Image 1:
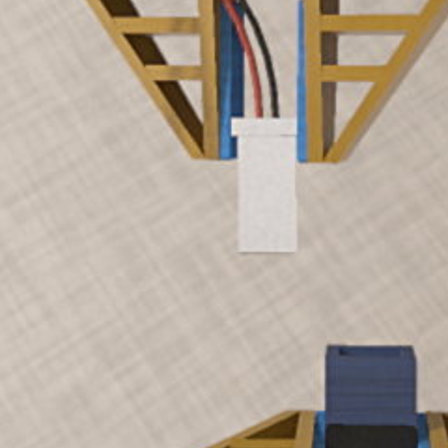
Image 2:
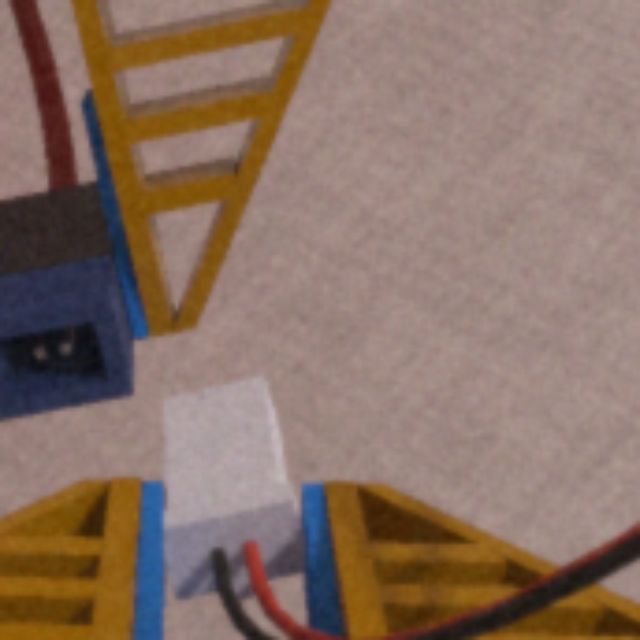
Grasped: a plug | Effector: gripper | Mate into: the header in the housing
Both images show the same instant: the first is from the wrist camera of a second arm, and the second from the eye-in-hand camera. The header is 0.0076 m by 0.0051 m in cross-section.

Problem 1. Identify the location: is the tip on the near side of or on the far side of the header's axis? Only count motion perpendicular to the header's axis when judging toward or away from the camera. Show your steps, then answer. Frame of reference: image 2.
Image 2: tip at (221, 413), header at (52, 360)
Image 1: tip at (268, 252), header at (370, 351)
Let g be the gap along the axis, d the offset away from image 2's camera, and s the offset to the right in image 2
s ≈ 12.1 mm
In image 2 it looks 2.5 mm out along the axis: 0.46 g + 0.88 d - 0.08 s = 2.5
In image 1 it looks 11.7 mm out along the axis: 0.98 g + 0.2 d + 0.04 s = 11.7
Solving: g = 11.9 mm, d = -2.3 mm
Final answer: Near side
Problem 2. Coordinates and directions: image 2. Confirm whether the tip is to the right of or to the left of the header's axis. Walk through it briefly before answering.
Tip at (221, 413), header at (52, 360)
Gap along the axis ≈ 11.9 mm
Pushed straight in, it lands at (214, 334)
Its miss has a component of 162.1 px right
Scale that way ≈ 13.43 px/mm
Offset = 162.1 / 13.43 = 12.1 mm
Final answer: Right
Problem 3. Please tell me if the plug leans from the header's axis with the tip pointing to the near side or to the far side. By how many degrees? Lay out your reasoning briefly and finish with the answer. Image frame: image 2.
If it were straight, the plug would be seen about 29° from end-on
It's seen about 29° from end-on
Its back end leans 29 - 29 = 0°
Final answer: 0°
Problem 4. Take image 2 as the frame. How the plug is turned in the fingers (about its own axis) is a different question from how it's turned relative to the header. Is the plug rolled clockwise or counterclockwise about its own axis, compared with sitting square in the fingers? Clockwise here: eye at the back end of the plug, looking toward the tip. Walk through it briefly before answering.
Across its tip, its midline runs from (172, 425) to (271, 402)
Square in the fingers, that would run from (170, 414) to (273, 413)
So it's rolled about 14° counterclockwise
Final answer: Counterclockwise
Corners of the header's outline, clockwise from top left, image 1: (339, 347), (400, 347), (402, 356), (338, 355)
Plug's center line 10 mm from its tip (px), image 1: (268, 171)
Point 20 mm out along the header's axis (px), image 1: (368, 186)
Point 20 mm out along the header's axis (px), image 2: (40, 505)
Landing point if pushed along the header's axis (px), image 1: (269, 350)
